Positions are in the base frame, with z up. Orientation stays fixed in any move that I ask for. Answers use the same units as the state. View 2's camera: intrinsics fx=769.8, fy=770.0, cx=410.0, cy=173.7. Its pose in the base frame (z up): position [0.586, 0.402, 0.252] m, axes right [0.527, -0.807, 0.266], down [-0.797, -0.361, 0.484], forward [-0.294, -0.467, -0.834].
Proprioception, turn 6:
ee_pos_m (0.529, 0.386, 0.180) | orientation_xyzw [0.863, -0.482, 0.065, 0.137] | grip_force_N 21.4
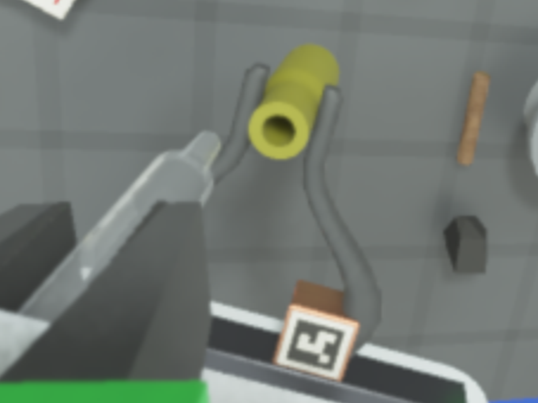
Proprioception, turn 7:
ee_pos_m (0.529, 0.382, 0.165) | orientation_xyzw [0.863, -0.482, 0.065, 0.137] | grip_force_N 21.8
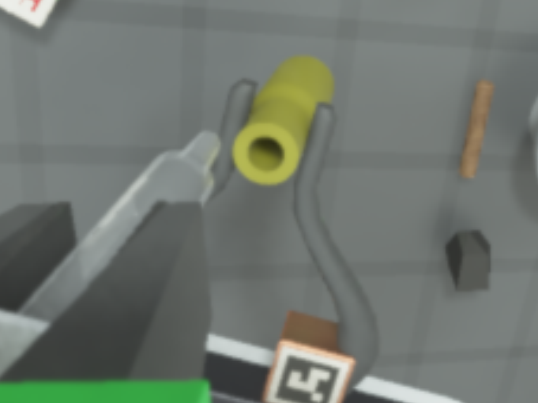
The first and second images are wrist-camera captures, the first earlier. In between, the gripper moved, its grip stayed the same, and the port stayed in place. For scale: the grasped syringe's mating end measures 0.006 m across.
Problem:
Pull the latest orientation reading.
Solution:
[0.863, -0.482, 0.065, 0.137]
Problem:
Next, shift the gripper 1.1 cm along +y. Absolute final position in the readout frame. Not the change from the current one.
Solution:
(0.529, 0.393, 0.165)
